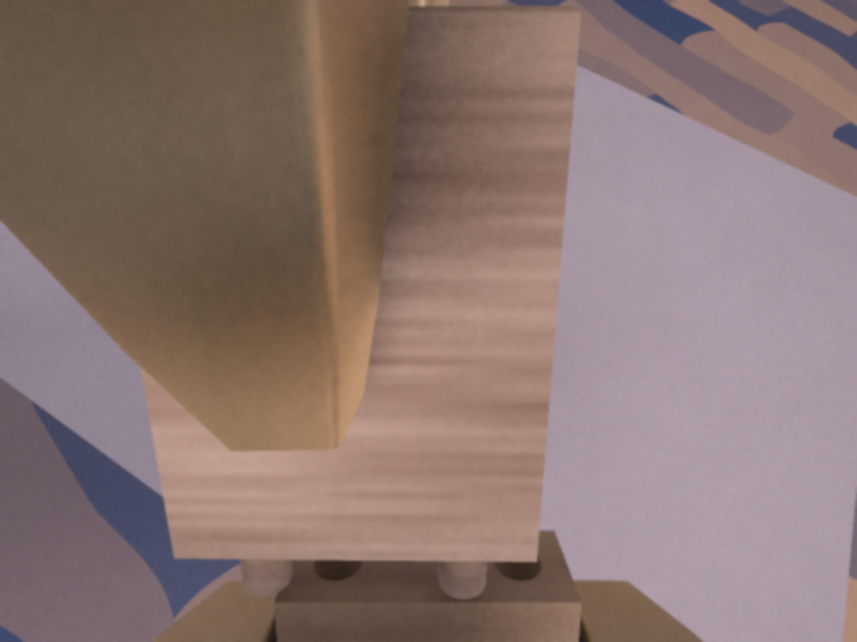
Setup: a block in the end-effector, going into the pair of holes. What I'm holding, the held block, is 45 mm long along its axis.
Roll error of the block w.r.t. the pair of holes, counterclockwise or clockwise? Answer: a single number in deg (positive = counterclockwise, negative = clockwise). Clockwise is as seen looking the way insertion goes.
-0.5
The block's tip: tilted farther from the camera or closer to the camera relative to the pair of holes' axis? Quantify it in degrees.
3.1 degrees farther
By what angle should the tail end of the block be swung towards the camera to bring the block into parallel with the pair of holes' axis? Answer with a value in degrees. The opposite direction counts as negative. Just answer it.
-3.1
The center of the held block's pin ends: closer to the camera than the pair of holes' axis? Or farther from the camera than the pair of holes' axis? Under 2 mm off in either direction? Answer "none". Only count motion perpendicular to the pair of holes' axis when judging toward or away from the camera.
Closer
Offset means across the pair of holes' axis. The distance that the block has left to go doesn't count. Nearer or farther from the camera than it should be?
nearer
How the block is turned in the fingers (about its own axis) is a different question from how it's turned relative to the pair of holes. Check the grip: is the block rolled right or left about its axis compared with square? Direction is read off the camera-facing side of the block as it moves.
Right
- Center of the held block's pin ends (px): (365, 583)
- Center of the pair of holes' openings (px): (427, 562)
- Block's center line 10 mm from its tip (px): (361, 488)
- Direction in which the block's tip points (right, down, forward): [0.00, 0.96, 0.29]
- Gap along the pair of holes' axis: 0.7 mm
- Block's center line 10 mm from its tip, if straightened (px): (361, 484)
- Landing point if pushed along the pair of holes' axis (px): (365, 590)
